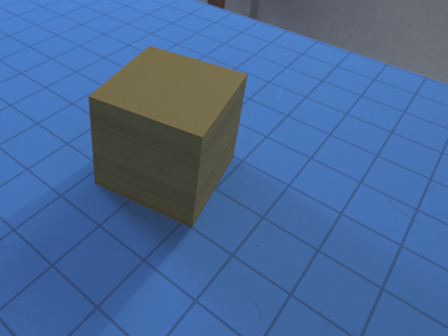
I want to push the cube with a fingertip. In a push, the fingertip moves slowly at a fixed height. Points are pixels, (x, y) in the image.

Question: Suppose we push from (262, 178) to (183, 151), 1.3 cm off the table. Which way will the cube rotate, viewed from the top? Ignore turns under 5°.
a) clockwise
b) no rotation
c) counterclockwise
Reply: b
